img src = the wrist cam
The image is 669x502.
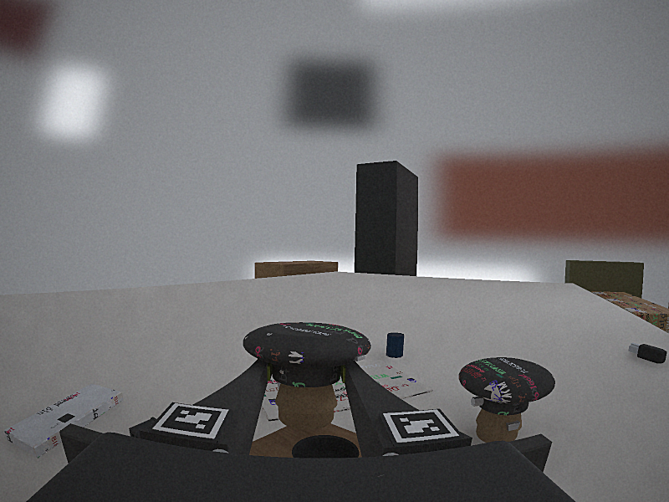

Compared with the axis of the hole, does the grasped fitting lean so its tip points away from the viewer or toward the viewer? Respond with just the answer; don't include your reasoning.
toward

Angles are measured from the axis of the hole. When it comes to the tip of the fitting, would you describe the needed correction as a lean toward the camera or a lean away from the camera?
Away

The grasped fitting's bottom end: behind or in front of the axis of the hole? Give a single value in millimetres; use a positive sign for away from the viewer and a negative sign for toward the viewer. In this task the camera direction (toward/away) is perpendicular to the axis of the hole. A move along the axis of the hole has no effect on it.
13.4

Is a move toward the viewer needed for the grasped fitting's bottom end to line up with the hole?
yes

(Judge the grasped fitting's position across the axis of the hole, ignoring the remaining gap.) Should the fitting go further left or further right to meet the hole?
right

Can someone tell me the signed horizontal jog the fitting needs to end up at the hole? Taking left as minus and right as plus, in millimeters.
+9.1 mm

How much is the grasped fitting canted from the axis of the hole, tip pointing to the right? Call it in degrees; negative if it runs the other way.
0

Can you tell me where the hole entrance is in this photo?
(325,451)

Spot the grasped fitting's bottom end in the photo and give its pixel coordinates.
(306,418)

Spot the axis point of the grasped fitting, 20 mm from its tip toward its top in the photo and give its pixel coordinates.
(306,379)

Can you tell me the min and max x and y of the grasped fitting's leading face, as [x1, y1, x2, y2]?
[279, 408, 332, 429]

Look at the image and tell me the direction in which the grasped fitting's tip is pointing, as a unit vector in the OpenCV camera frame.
[-0.03, 1.00, -0.07]

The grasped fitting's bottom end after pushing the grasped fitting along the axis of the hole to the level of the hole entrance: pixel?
(306,436)
